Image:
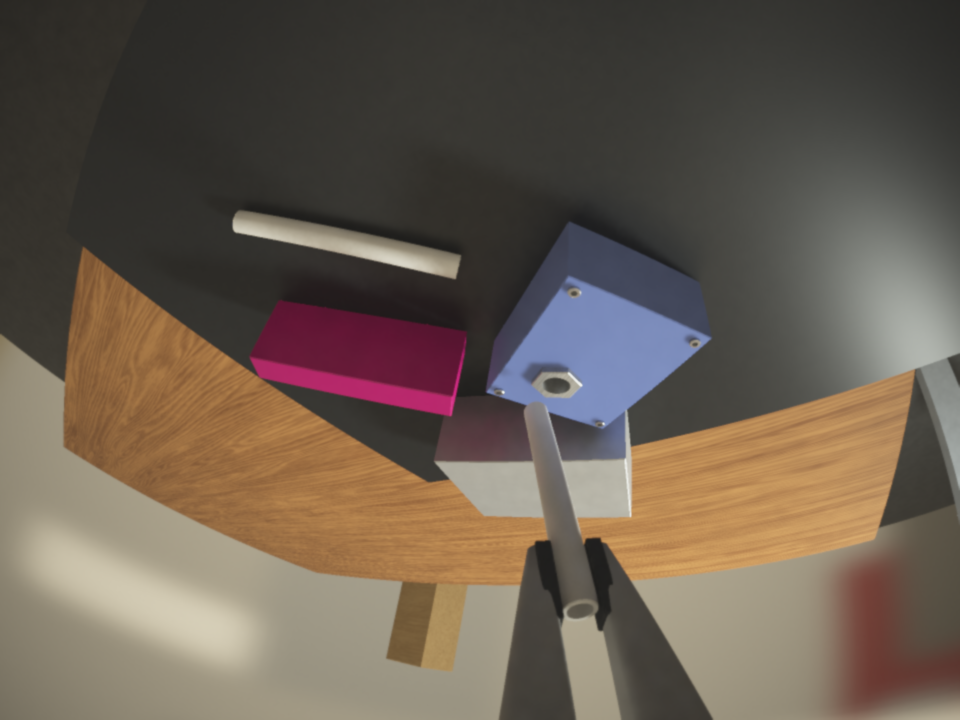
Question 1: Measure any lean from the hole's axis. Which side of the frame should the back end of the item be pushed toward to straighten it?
Left
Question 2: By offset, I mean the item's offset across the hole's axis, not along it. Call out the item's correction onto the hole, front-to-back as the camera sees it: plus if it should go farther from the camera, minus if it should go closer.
-8.7 mm
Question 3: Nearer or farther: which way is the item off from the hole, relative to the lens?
Farther
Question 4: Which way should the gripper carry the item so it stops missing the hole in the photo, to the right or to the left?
It should carry it to the right.
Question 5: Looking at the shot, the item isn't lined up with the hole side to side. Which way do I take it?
Right
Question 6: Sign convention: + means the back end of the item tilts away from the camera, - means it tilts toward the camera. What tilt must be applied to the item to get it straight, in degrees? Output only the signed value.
+29
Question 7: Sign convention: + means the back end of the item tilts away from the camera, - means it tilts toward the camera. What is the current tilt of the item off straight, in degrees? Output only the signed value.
-29
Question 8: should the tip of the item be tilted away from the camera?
no
